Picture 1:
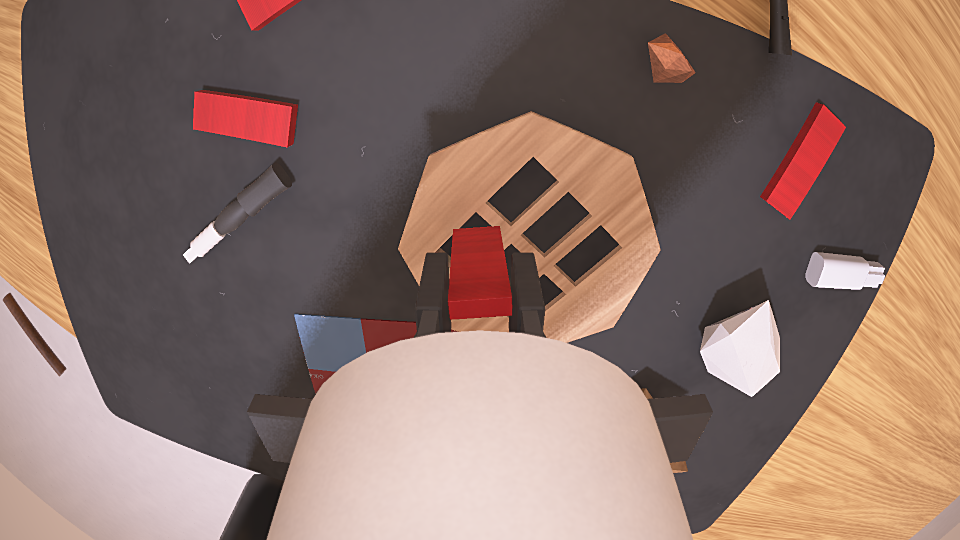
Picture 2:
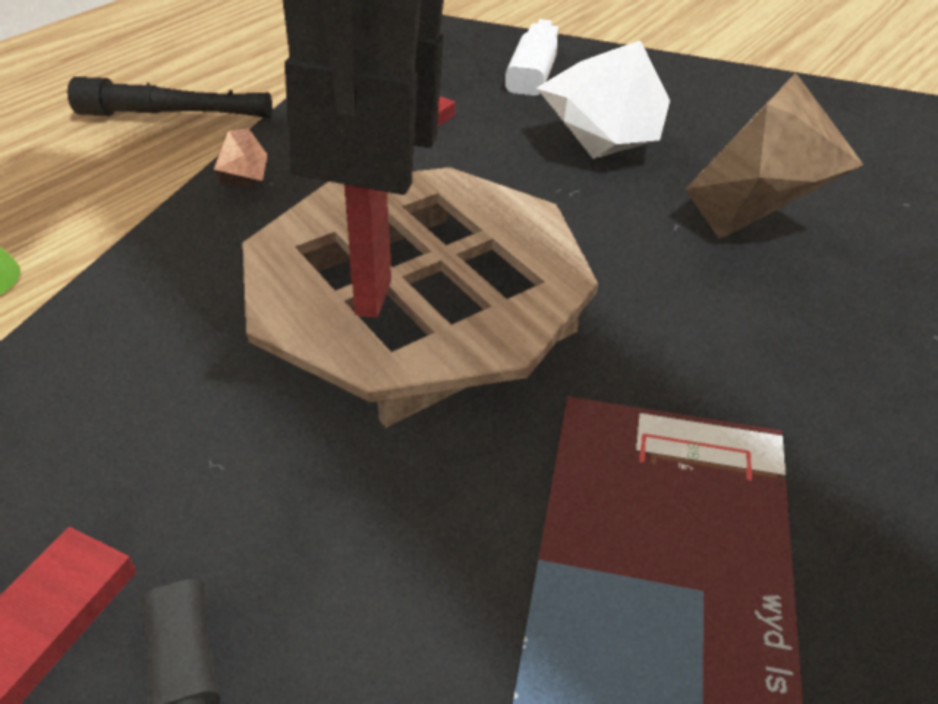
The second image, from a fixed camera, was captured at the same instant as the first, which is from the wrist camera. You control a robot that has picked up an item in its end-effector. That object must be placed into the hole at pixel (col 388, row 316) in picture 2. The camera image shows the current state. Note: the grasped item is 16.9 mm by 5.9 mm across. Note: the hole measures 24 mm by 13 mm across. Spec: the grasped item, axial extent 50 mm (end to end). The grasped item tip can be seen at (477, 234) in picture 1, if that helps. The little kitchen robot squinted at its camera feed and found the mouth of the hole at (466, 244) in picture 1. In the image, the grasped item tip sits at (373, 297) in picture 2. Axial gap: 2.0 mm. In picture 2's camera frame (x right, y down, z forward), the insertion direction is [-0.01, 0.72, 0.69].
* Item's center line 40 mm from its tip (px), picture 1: (479, 290)
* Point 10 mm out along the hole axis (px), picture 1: (464, 256)
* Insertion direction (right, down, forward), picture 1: [0.07, -0.47, 0.88]
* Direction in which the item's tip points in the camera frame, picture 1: [-0.02, -0.46, 0.89]
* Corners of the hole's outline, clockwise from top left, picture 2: (343, 300), (386, 283), (435, 332), (391, 352)
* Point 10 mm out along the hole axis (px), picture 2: (386, 286)
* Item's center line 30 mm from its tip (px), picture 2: (366, 193)
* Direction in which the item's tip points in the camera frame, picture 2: [-0.02, 0.79, 0.62]
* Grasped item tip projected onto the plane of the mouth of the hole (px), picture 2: (374, 303)
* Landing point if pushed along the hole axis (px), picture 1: (477, 232)
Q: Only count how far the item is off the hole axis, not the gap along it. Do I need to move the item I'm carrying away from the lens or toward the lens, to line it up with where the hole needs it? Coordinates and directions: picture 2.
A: I need to move it toward the lens.
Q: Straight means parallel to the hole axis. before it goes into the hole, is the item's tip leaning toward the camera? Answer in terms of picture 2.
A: yes
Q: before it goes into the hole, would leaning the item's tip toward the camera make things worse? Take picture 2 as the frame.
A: yes
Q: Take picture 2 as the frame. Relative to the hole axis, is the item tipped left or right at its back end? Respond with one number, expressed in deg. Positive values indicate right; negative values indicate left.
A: 1
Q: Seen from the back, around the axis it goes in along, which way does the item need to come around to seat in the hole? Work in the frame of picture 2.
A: Counterclockwise
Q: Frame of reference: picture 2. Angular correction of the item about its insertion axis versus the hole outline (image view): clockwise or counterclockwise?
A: counterclockwise
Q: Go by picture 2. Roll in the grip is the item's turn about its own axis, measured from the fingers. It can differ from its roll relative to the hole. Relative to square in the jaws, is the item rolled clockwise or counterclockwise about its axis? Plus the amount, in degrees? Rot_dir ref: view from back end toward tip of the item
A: Counterclockwise, 4°
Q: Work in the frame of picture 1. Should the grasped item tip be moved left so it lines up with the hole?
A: Yes
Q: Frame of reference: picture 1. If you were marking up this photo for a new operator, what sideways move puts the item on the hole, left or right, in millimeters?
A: Left, 3 mm
